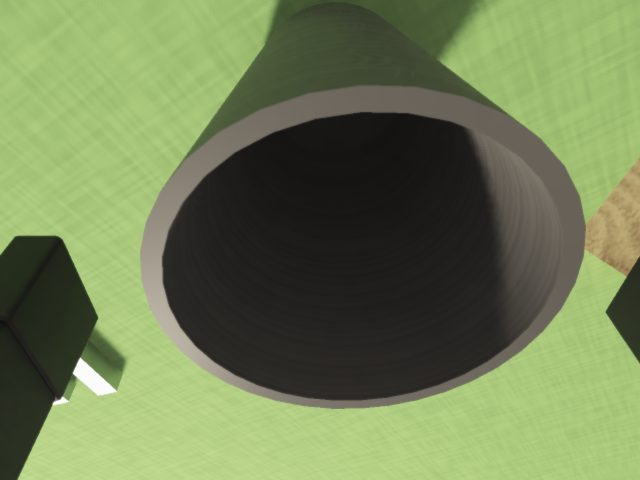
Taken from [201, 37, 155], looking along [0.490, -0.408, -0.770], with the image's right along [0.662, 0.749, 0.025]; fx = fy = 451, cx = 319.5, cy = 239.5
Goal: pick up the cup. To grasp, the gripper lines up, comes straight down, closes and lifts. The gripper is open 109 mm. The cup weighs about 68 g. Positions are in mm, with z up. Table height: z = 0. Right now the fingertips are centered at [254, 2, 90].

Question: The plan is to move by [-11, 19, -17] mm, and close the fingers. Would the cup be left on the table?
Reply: No.

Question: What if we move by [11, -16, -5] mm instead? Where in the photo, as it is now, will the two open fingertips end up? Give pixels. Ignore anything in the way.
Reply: [95, 325] and [559, 319]

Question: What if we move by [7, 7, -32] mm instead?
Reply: [169, 190] and [592, 188]
